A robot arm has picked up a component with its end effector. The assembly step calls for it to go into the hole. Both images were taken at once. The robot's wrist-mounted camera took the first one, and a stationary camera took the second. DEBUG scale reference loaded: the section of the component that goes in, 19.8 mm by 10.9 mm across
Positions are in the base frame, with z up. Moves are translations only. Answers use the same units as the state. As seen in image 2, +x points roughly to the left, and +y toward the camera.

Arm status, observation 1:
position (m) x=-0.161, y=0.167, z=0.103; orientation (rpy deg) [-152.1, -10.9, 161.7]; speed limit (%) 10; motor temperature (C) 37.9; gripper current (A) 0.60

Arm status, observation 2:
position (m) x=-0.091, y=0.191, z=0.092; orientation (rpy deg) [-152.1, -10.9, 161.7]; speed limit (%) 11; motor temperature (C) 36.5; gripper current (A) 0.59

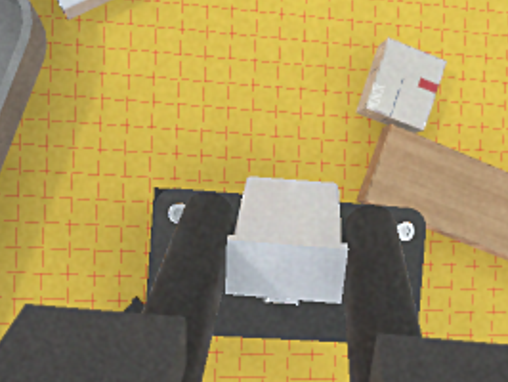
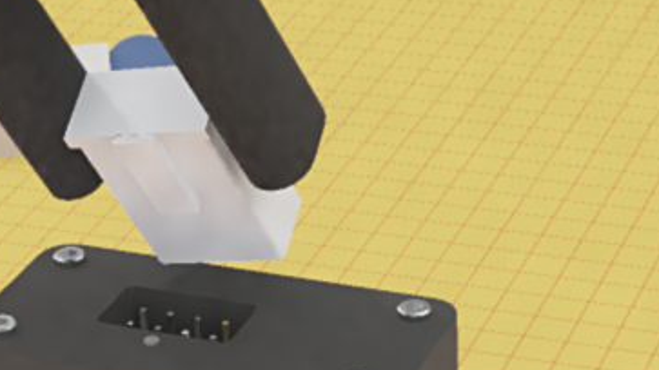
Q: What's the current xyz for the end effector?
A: x=-0.091, y=0.191, z=0.092
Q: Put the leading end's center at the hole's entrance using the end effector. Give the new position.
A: x=-0.084, y=0.203, z=0.086
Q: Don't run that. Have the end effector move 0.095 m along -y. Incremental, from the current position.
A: x=0.000, y=-0.095, z=0.000
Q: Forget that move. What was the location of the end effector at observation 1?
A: x=-0.161, y=0.167, z=0.103
